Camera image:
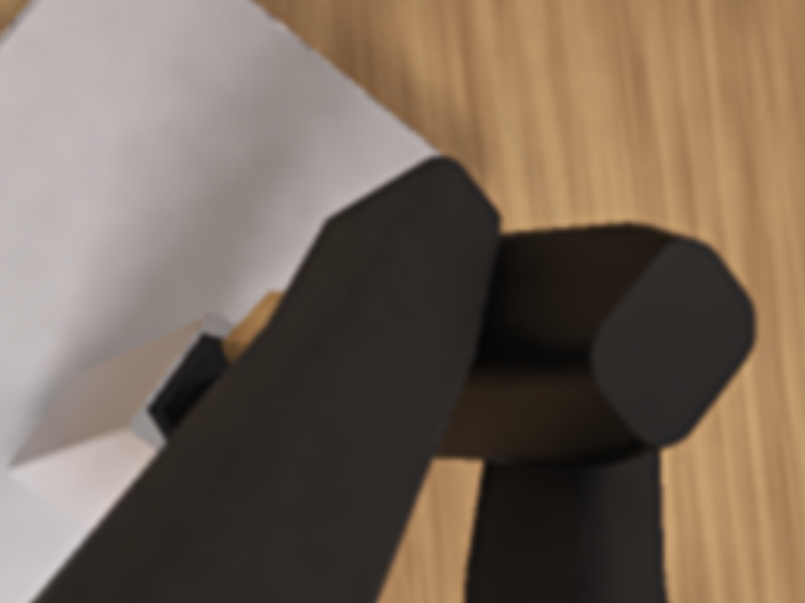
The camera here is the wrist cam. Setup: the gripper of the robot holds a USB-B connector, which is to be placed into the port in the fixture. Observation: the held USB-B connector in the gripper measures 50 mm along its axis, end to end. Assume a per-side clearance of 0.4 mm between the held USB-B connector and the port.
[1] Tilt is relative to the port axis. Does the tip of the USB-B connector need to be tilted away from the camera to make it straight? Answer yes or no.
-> yes
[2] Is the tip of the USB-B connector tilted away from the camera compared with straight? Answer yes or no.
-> no
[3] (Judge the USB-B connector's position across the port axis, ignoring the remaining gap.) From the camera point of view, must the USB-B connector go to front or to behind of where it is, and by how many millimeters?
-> To front, 4.8 mm
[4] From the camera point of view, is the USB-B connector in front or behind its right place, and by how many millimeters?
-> Behind, 4.8 mm
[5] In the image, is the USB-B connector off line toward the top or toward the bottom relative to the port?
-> Toward the top
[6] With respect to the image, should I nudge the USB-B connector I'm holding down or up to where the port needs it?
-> down
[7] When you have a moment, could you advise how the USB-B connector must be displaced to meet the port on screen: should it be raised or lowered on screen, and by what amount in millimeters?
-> Lowered, 3.1 mm
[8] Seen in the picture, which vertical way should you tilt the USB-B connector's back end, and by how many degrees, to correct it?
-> Up, 9°
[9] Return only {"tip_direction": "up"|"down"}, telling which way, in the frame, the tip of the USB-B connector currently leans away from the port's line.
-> {"tip_direction": "up"}
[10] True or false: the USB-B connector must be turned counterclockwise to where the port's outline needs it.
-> True
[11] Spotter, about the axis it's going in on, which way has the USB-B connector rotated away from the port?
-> Clockwise
